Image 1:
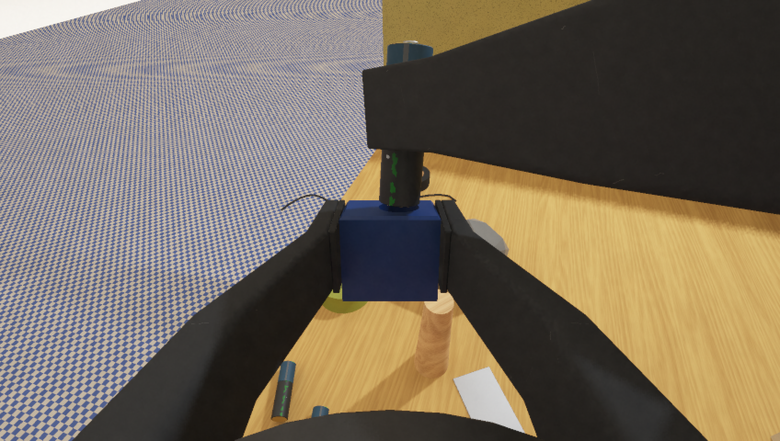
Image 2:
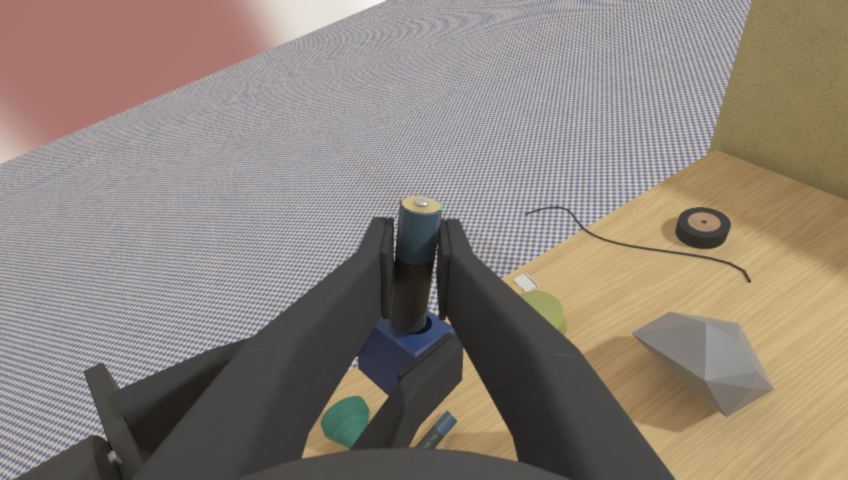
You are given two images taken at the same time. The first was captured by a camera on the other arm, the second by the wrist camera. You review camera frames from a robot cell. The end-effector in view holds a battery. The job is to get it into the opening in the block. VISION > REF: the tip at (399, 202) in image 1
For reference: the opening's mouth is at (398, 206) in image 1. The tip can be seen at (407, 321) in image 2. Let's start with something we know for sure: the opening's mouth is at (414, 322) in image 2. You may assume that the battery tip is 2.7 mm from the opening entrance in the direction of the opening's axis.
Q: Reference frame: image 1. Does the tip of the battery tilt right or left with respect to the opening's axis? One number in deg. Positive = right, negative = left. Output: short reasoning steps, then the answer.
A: Tip at (399, 202)
50 mm back along its center line: (410, 46)
If it were straight, that would be at (400, 46)
The difference has a component of 10.1 px right
At about 3.22 px/mm, that's 10.1 / 3.22 = 3.1 mm
Its rear end leans asin(3.1 / 50) = 4° that way, so its tip points left
Final answer: -4

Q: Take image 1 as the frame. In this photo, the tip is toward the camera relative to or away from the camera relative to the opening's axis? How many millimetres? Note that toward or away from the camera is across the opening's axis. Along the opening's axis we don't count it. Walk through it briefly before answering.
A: Image 1: tip at (399, 202), opening at (398, 206)
Image 2: tip at (407, 321), opening at (414, 322)
Let g be the gap along the axis, d the offset away from image 1's camera, and s the offset to the right in image 1
s ≈ 0.1 mm
In image 1 it looks 1.6 mm out along the axis: 0.97 g + 0.26 d = 1.6
In image 2 it looks -2.7 mm across the axis (right is positive): 0.7 d + 0.71 s = -2.7
Solving: g = 2.7 mm, d = -4.0 mm
Final answer: toward, 4.0 mm

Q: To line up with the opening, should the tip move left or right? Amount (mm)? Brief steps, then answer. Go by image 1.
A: Tip at (399, 202), opening at (398, 206)
Gap along the axis ≈ 2.7 mm
Pushed straight in, it lands at (399, 209)
Its miss has a component of 0.3 px right
Scale that way ≈ 2.79 px/mm
Offset = 0.3 / 2.79 = 0.1 mm
Final answer: left, 0.1 mm
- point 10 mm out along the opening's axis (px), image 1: (399, 179)
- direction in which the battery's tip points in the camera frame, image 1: [-0.06, 0.95, 0.29]
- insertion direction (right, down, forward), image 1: [0.00, 0.96, 0.29]
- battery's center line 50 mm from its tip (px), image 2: (421, 204)
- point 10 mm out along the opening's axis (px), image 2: (415, 301)
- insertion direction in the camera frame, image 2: [-0.07, 0.89, 0.45]
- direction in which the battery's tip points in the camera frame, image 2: [-0.11, 0.87, 0.49]
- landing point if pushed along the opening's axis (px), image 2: (406, 326)
